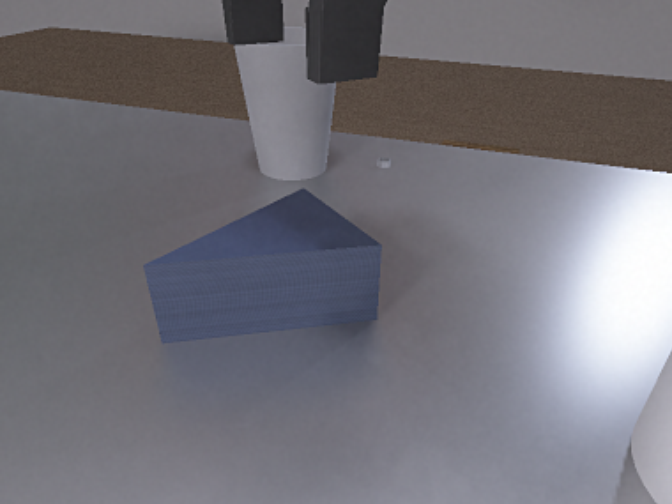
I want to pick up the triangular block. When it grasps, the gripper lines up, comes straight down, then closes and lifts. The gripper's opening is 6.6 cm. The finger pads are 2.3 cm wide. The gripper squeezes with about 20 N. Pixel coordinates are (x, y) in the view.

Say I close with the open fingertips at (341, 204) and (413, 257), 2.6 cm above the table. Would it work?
No.
